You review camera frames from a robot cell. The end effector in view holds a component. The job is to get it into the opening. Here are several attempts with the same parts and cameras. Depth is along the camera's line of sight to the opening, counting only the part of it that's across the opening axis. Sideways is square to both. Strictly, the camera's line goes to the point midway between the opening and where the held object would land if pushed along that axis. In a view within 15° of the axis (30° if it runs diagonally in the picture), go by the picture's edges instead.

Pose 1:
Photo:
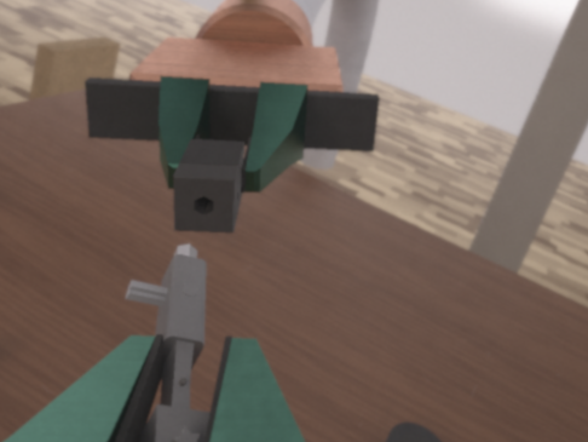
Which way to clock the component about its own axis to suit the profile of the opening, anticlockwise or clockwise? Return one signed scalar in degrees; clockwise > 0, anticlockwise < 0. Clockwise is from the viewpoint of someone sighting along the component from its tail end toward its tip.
-22
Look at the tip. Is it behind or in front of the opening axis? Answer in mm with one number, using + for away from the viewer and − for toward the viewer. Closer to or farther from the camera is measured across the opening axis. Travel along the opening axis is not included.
-1
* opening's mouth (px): (203, 205)

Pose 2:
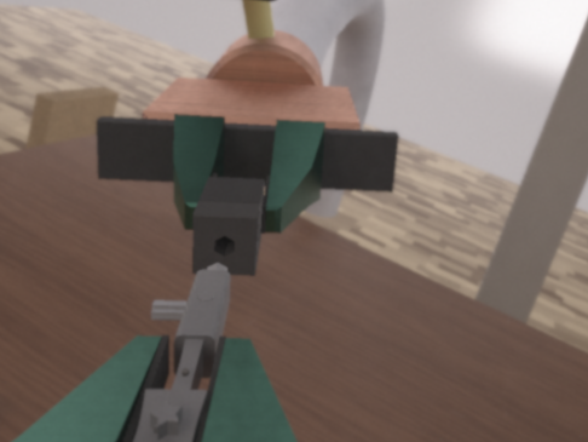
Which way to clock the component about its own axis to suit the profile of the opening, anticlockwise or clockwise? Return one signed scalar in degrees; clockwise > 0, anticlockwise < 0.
0
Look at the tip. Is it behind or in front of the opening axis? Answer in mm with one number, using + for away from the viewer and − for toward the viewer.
0
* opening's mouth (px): (224, 246)

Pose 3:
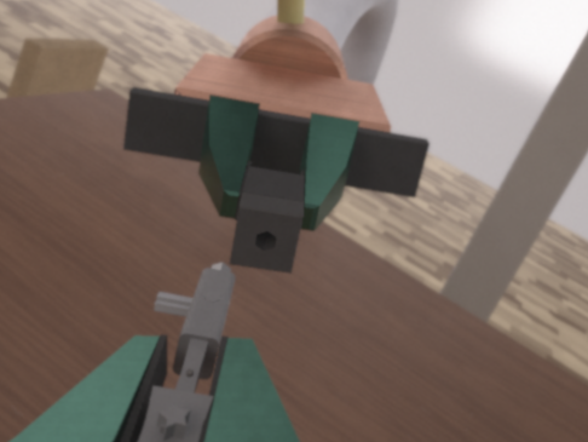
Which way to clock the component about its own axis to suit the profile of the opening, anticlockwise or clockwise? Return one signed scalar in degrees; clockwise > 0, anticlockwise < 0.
-3
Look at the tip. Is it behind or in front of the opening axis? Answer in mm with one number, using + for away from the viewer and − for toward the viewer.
3
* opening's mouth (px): (265, 241)

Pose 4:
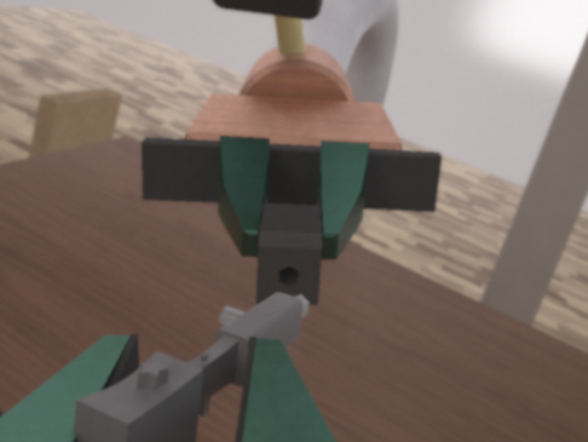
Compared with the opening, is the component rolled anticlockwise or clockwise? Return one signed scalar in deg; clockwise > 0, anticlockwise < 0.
0
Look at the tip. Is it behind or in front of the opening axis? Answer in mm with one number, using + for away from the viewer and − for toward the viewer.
-1
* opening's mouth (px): (288, 276)

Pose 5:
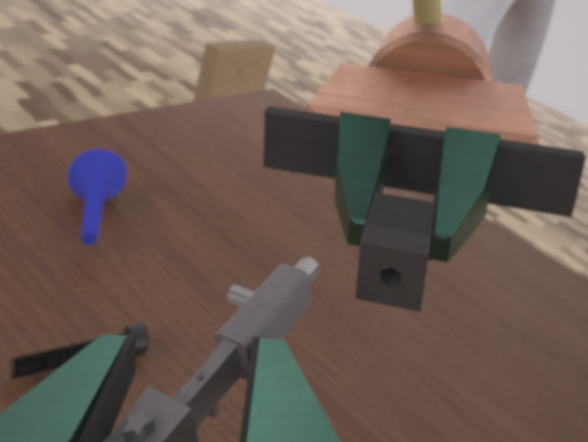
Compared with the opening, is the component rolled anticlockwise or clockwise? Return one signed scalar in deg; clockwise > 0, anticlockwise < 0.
-6
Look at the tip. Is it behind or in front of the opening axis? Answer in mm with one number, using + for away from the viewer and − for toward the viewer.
-2
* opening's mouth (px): (390, 277)

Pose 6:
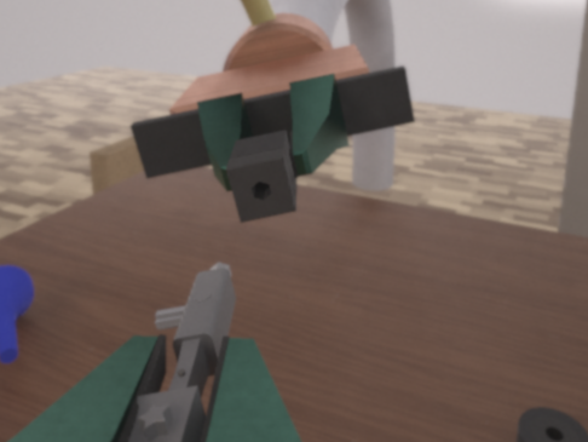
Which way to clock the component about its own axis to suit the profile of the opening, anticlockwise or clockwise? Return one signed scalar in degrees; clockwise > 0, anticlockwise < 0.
-2
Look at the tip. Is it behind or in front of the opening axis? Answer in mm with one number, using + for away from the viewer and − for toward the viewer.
9
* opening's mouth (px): (261, 190)

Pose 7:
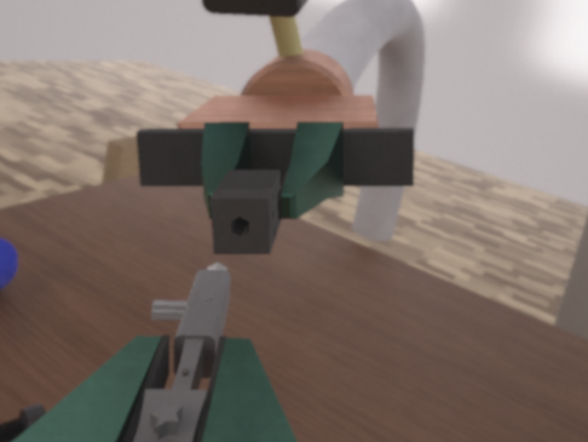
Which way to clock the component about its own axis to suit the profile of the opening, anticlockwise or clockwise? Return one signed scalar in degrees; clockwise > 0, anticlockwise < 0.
-5
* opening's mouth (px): (240, 226)

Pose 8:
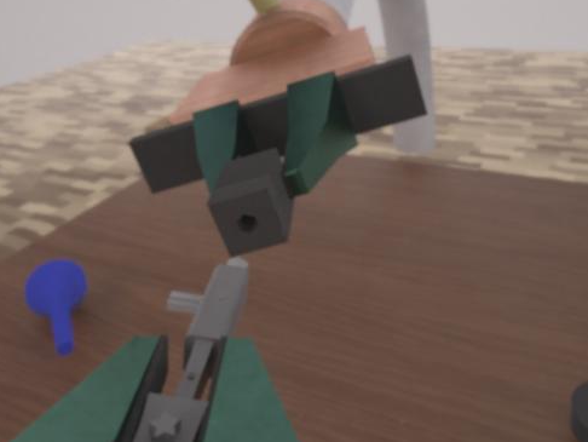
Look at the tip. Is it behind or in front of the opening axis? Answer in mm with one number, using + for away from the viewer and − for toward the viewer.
2
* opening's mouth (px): (247, 223)
